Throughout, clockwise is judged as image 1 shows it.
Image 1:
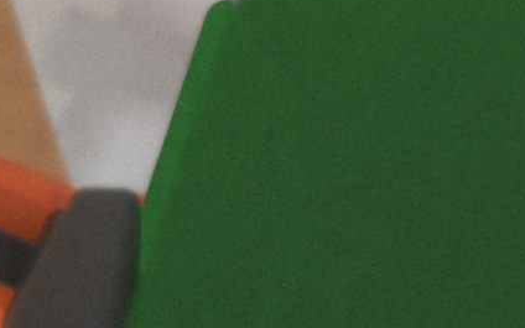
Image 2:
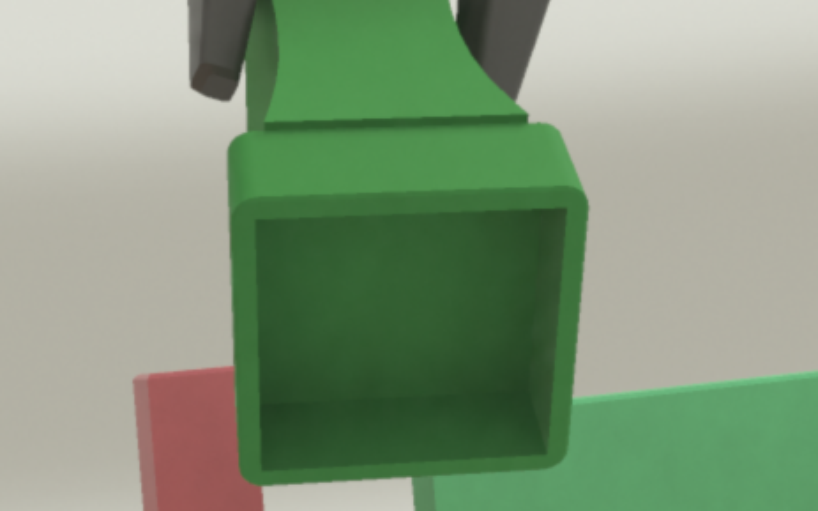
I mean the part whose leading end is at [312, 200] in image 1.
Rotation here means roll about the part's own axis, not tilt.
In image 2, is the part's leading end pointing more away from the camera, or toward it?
toward
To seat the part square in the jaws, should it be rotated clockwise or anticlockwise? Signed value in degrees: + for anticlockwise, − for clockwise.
19
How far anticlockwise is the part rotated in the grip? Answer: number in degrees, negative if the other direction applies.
-19
